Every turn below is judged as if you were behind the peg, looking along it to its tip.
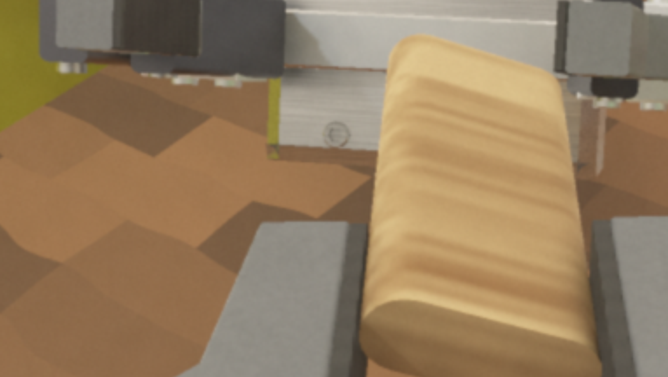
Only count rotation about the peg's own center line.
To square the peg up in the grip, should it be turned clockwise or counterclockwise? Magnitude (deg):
Counterclockwise, 20°
